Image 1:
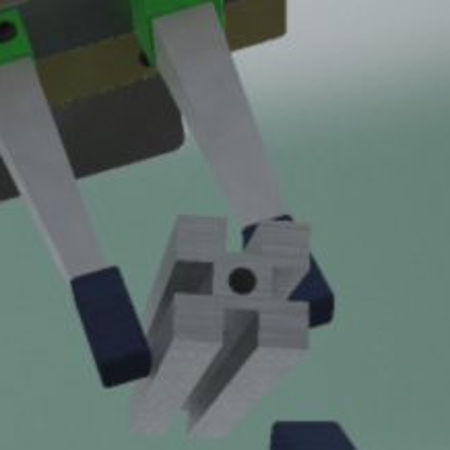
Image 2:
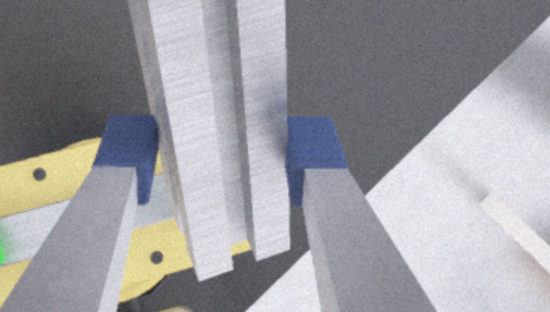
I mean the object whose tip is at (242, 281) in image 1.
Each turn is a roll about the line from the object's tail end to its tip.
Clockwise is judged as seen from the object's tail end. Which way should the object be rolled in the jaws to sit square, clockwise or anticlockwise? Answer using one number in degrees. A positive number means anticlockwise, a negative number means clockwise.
-20.0

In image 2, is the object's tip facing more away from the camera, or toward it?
away
